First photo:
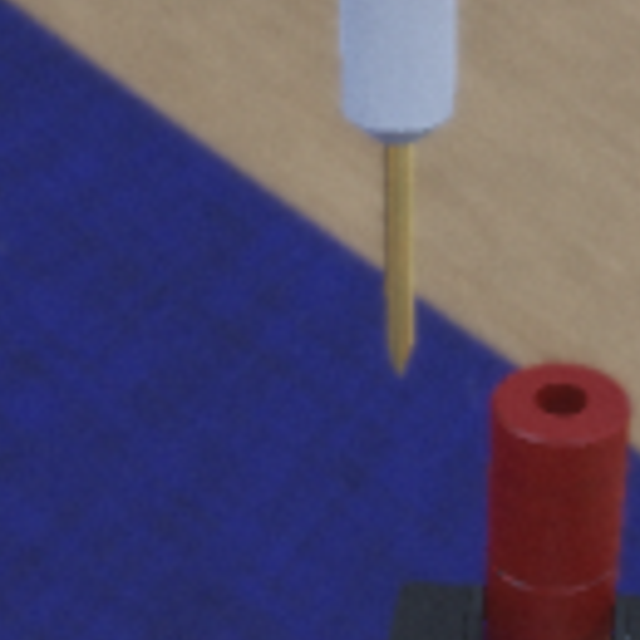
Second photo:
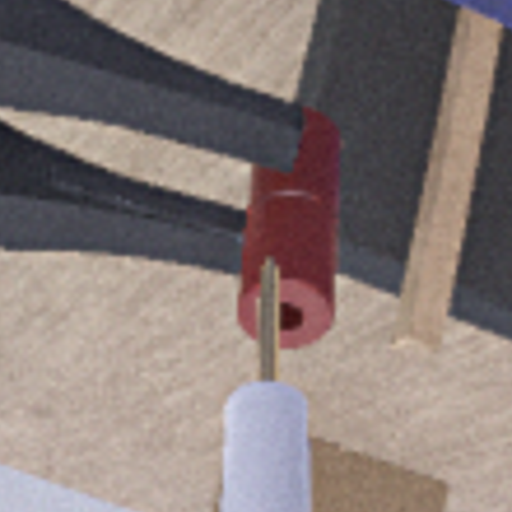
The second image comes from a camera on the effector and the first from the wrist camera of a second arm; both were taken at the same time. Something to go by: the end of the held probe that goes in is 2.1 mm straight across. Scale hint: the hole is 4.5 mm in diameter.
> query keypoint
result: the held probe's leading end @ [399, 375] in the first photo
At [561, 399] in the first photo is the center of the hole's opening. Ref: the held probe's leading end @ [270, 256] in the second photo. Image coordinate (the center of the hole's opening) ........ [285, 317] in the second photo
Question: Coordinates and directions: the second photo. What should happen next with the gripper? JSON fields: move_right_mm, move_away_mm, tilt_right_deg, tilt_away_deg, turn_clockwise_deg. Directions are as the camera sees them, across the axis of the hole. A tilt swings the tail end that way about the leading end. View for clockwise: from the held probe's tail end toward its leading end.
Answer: {"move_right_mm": 2.2, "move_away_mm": 12.8, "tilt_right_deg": -3, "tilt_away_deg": 0, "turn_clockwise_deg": 0}
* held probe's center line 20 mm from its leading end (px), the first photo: [398, 139]
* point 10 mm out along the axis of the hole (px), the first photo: [567, 293]
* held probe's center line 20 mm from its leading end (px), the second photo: [267, 390]
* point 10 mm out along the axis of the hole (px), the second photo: [280, 379]
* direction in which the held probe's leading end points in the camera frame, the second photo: [0.06, -0.54, 0.84]
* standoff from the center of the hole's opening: 4.1 mm
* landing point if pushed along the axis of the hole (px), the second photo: [272, 231]
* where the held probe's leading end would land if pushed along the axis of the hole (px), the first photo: [400, 417]
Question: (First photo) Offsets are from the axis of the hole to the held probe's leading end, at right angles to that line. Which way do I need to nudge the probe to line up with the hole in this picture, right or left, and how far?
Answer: Right, 12.6 mm
